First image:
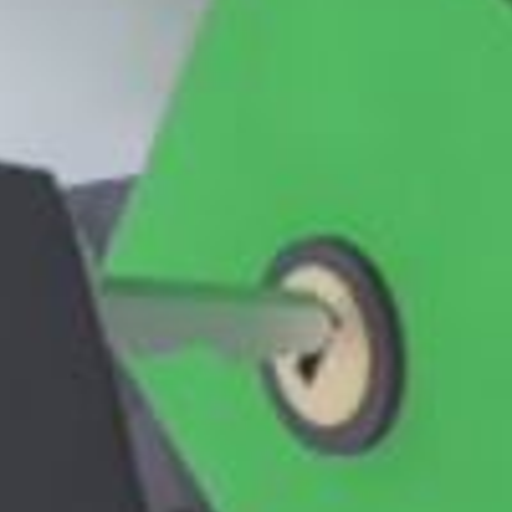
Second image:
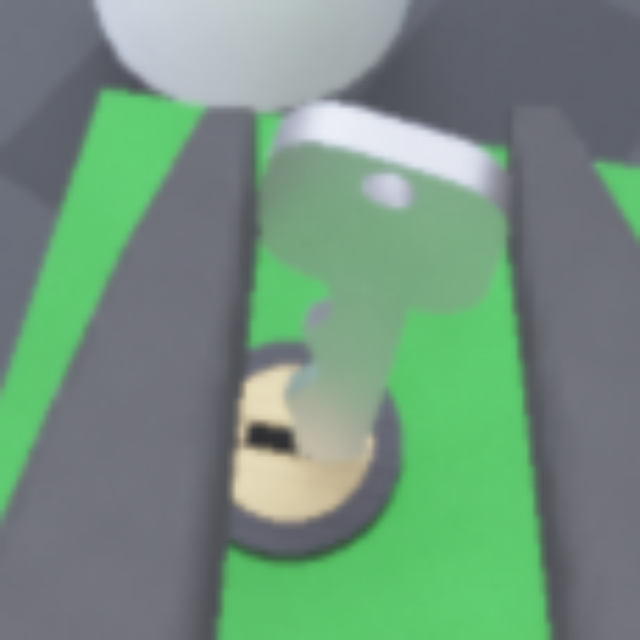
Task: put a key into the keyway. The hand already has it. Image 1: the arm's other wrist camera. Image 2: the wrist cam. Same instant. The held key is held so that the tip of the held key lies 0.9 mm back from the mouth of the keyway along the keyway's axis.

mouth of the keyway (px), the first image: [318, 345]
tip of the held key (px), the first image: [322, 331]
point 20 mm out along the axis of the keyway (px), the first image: [136, 362]
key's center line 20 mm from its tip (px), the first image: [153, 322]
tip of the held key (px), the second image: [316, 447]
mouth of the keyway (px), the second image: [292, 441]
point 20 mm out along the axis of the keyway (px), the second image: [284, 321]
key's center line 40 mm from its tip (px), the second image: [385, 203]
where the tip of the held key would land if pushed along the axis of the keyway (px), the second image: [316, 452]
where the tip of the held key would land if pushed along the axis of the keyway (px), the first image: [330, 331]
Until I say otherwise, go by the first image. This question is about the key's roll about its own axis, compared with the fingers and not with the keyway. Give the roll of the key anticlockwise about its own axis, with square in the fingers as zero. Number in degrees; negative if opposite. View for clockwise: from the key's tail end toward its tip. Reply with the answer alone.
-14
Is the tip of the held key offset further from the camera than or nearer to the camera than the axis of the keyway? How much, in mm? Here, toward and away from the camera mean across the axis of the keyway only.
nearer, 2.1 mm
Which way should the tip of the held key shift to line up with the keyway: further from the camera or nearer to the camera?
further
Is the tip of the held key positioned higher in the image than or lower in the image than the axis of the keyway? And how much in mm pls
higher, 1.2 mm
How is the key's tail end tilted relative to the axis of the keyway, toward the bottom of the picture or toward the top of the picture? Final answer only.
up
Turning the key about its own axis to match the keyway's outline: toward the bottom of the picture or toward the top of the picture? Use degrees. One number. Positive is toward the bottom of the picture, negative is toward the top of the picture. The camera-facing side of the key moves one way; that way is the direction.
-4
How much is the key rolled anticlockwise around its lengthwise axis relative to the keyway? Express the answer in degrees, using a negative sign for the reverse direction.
-4
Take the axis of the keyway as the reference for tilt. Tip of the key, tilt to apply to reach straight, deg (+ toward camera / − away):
7°
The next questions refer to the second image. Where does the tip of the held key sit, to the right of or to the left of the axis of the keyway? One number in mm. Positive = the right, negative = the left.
2.1
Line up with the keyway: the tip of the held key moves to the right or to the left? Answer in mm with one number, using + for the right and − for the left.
-2.1
